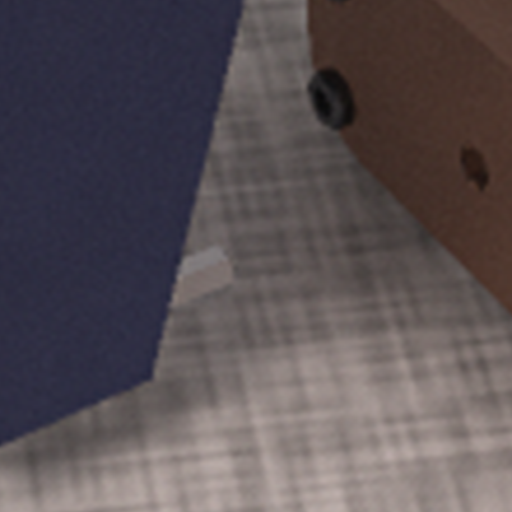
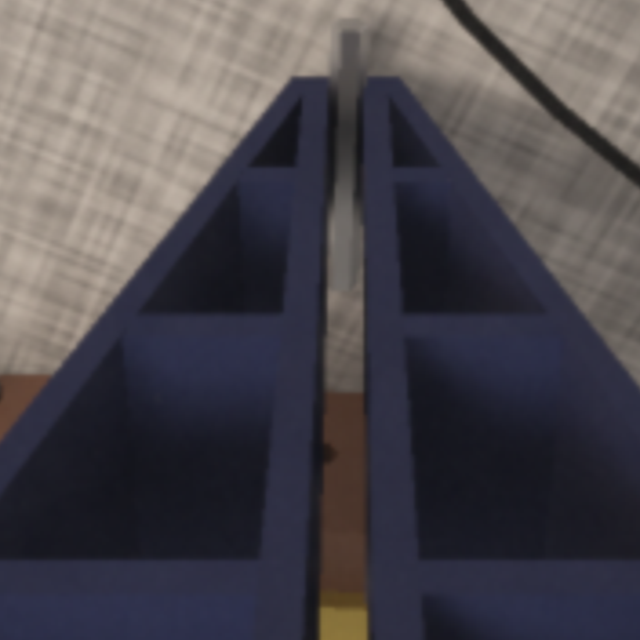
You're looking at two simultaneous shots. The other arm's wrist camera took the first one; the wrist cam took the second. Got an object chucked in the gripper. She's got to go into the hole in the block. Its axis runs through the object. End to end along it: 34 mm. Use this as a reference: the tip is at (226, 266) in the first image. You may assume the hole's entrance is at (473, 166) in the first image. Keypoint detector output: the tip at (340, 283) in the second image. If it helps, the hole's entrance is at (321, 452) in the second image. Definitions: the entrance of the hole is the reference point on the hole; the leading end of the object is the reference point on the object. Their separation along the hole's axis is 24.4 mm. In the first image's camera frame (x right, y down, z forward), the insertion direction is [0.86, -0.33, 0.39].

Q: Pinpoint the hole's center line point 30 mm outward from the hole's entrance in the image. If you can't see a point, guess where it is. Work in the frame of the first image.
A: (180, 285)
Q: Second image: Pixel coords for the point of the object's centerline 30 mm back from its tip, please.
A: (348, 56)
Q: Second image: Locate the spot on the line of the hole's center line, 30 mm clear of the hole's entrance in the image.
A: (325, 251)
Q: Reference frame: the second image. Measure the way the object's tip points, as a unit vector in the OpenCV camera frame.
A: [-0.03, 0.89, 0.45]
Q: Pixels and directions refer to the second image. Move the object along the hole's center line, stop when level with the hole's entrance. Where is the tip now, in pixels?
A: (336, 443)
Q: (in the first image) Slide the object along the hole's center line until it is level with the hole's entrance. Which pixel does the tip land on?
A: (461, 171)
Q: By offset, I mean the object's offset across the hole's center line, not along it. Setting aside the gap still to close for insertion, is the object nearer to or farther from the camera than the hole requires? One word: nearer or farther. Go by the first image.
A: farther
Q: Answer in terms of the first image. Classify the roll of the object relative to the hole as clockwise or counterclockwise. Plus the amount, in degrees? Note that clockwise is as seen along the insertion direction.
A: Hard to tell from this view: probably between 15° clockwise and 15° counterclockwise. I'd look again from closer, or from another side.
